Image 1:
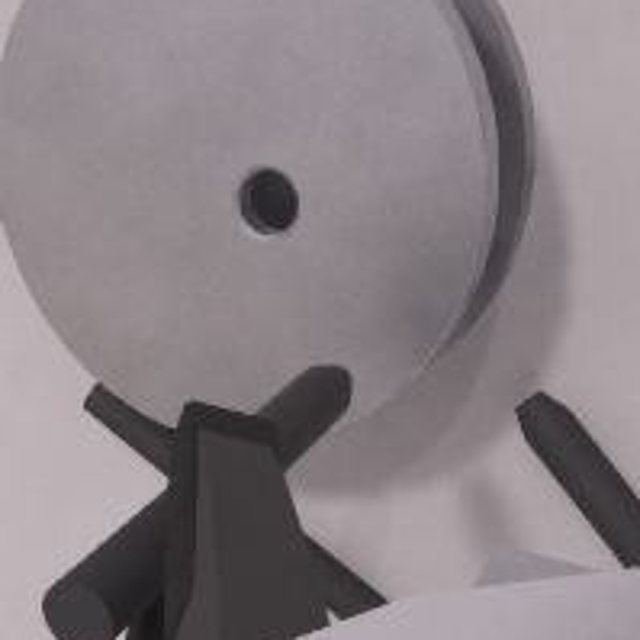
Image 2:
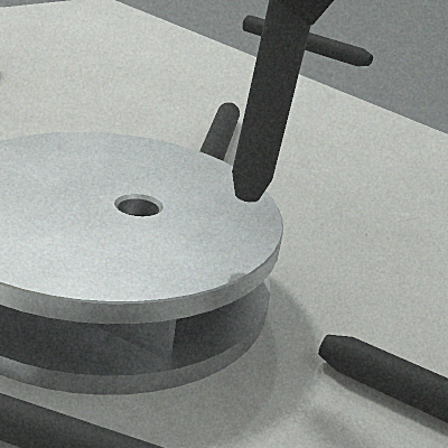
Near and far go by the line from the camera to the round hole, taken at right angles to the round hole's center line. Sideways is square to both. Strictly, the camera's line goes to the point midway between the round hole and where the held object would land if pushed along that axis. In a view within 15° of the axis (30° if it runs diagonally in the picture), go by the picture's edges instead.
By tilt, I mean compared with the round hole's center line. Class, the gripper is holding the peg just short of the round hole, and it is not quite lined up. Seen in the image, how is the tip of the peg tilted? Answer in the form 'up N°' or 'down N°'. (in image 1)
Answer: up 2.6°

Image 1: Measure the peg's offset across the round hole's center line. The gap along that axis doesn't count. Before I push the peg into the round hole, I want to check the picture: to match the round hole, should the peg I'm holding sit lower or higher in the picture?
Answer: higher

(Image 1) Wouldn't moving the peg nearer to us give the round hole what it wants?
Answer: No

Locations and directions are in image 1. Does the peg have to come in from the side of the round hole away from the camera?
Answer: No
